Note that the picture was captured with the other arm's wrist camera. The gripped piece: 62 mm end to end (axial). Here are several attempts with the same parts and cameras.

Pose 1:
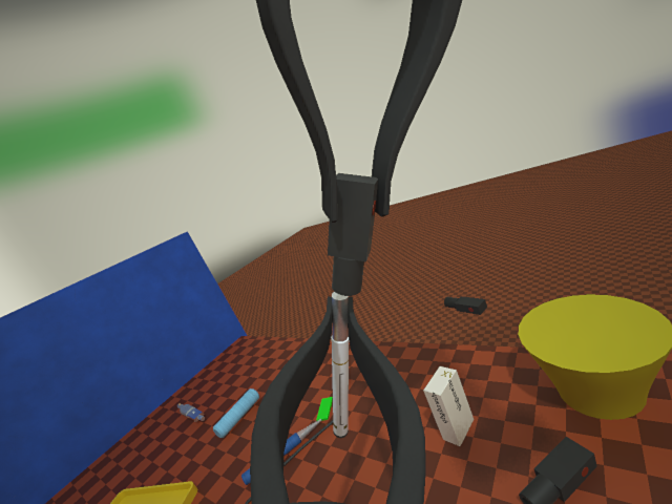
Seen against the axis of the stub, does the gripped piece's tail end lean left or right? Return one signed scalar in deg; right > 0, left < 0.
4

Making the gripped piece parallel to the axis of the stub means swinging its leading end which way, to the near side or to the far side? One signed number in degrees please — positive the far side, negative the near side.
1
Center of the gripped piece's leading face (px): (346, 288)
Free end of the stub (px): (339, 295)
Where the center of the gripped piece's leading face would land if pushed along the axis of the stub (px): (346, 303)

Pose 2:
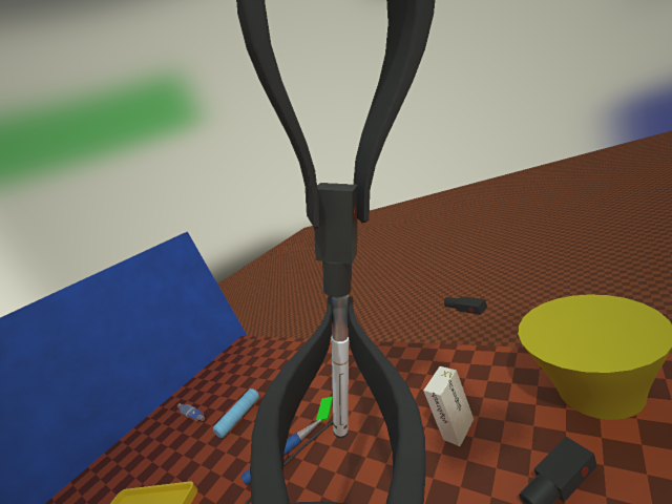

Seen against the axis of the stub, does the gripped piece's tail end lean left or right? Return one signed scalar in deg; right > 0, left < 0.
0

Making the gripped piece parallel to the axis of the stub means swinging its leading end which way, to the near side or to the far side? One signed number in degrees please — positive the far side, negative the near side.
2
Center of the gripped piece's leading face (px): (337, 289)
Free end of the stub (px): (339, 295)
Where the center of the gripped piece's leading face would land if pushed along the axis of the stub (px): (337, 295)
